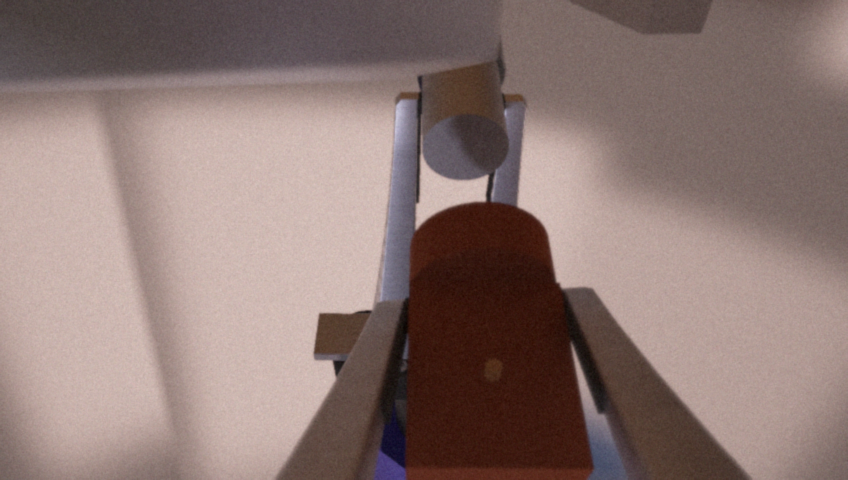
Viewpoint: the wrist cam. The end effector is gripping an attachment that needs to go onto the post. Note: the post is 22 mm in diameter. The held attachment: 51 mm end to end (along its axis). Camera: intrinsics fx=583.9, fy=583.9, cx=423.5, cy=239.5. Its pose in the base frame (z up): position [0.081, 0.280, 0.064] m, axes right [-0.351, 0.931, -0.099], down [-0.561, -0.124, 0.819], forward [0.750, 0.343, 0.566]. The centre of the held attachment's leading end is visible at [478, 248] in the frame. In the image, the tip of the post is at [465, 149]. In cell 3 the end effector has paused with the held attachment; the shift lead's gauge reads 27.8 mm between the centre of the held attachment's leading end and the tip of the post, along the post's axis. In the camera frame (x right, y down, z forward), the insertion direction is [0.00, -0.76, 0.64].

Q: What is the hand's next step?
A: Move the attachment 2 mm to the left and 6 mm toward the viewer. Then slide it straight on.

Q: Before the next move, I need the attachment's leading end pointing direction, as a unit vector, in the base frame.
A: [0.91, 0.32, -0.26]

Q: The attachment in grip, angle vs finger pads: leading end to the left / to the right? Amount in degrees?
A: 0°

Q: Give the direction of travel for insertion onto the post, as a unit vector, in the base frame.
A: [0.91, 0.32, -0.26]

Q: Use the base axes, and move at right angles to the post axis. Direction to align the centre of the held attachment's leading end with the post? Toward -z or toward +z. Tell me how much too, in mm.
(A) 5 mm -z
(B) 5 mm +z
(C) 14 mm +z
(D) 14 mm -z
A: A

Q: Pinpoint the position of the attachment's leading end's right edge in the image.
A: [548, 243]

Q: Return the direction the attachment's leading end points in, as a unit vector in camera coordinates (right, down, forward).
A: [0.00, -0.76, 0.64]

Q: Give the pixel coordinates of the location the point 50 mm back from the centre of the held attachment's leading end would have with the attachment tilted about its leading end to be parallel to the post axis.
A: [496, 470]

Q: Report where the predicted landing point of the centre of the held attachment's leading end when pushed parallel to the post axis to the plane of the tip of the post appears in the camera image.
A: [472, 165]
